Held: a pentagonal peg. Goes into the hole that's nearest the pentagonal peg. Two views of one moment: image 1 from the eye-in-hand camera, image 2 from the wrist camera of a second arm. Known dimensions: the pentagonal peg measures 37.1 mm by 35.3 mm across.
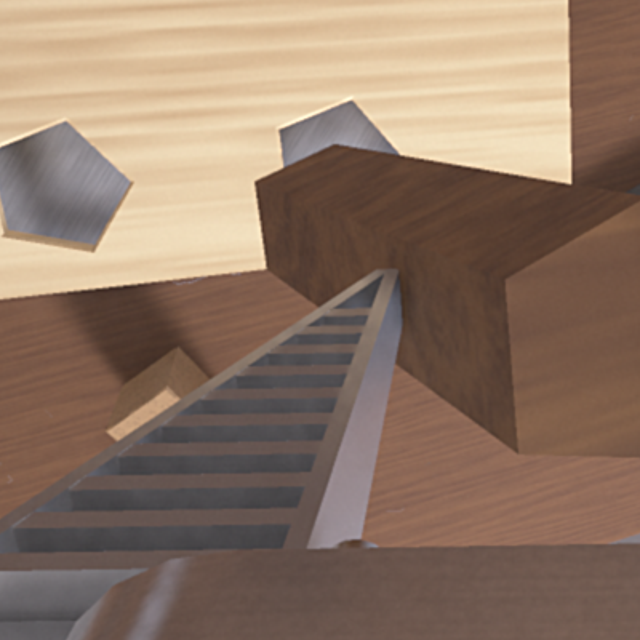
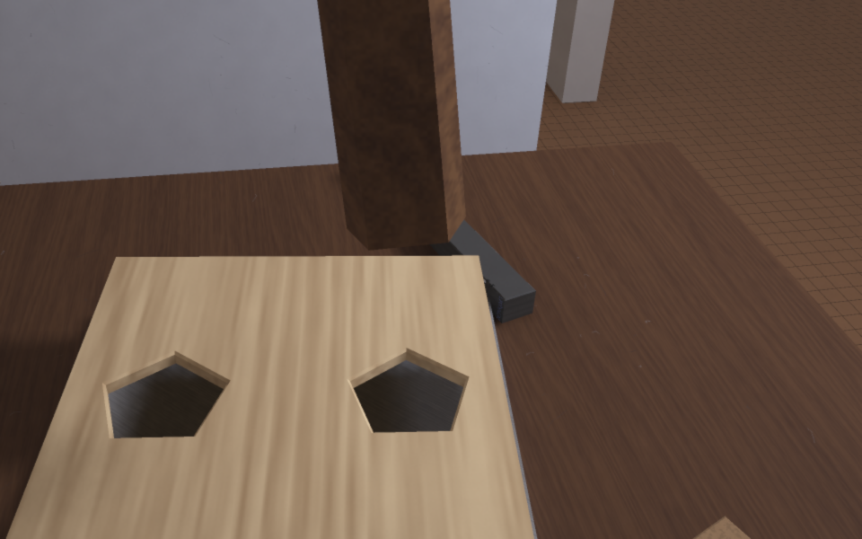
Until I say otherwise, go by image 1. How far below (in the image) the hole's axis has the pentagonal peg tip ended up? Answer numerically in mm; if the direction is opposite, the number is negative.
-3

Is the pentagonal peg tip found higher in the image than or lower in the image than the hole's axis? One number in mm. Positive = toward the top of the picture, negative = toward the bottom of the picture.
3

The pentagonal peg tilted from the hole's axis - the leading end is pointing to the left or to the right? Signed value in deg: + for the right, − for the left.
-15

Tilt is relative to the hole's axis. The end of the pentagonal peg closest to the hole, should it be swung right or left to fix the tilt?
It should be swung right.

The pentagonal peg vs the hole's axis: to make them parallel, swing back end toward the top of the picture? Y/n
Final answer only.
No

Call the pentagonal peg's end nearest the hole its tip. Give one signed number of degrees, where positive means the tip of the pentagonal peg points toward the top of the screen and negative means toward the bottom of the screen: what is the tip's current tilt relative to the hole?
-7
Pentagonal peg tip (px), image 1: (320, 216)
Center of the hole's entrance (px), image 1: (337, 163)
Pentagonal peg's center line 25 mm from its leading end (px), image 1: (351, 229)
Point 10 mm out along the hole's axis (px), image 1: (339, 170)
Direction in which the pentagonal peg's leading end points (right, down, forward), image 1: [-0.49, -0.16, 0.86]
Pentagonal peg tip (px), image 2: (406, 228)
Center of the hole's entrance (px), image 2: (409, 391)
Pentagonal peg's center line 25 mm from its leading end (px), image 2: (398, 148)
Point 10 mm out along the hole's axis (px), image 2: (410, 372)
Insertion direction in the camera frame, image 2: [-0.05, 0.80, 0.60]
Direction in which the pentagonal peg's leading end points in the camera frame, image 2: [0.09, 0.92, 0.37]
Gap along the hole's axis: 78 mm
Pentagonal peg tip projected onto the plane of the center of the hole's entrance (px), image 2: (400, 408)
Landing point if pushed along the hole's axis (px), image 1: (312, 155)

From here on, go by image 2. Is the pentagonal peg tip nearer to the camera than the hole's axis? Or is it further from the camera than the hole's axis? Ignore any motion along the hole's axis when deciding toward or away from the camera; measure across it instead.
Nearer

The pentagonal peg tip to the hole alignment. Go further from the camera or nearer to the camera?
Further
